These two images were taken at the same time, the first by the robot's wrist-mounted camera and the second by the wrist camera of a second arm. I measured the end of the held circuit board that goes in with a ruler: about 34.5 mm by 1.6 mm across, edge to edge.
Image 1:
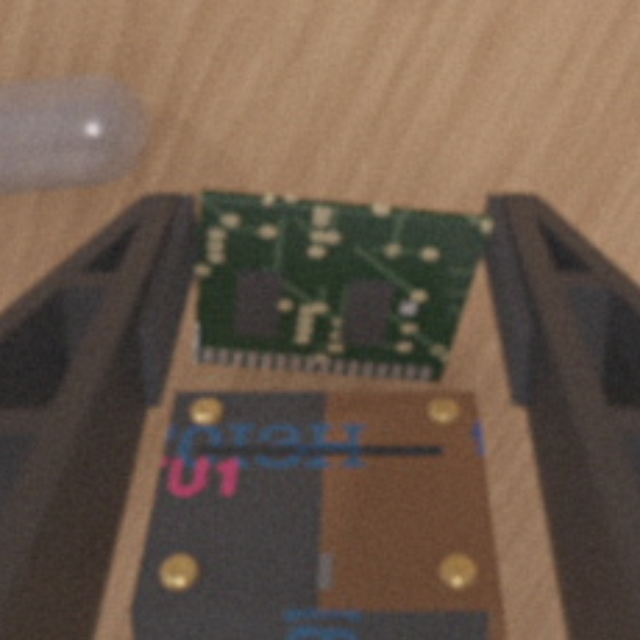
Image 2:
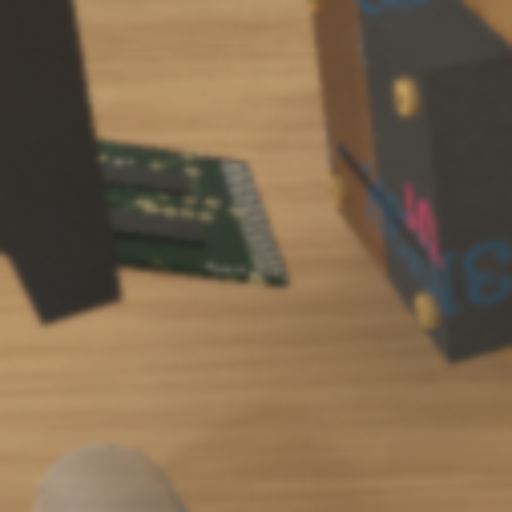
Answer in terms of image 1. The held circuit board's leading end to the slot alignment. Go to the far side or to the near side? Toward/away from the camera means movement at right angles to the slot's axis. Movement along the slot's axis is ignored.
Far side
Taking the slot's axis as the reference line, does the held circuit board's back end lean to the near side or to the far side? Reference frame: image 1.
Near side
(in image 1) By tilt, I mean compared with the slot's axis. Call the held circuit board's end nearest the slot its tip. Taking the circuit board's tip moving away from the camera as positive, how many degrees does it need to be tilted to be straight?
-21°
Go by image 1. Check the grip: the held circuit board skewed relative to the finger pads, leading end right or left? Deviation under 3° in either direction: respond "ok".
Left
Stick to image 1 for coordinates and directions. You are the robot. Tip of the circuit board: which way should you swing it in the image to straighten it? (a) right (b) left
a
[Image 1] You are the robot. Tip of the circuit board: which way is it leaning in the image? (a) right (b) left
b
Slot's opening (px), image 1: x=320, y=450
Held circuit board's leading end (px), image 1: x=318, y=368
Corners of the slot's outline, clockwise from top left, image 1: x=200, y=444, x=441, y=444, x=442, y=456, x=197, y=456
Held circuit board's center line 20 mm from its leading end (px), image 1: x=332, y=287
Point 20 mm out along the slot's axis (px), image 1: x=318, y=339
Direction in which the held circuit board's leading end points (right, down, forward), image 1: [-0.12, 0.67, 0.73]
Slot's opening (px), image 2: x=380, y=199
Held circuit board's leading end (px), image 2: x=266, y=220
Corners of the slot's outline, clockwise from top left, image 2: x=337, y=138, x=426, y=250, x=427, y=267, x=339, y=153
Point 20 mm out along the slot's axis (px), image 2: x=235, y=235
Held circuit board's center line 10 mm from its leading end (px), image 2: x=190, y=210
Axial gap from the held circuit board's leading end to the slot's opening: 15.7 mm
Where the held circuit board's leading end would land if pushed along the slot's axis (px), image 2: x=379, y=193
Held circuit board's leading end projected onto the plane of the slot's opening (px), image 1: x=319, y=455
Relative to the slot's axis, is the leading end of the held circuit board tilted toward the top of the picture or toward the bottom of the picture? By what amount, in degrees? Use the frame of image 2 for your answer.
21° down
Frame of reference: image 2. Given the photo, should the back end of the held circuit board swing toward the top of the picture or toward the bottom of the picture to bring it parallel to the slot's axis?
Down
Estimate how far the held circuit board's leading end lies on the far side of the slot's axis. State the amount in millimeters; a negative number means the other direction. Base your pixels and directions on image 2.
-0.6
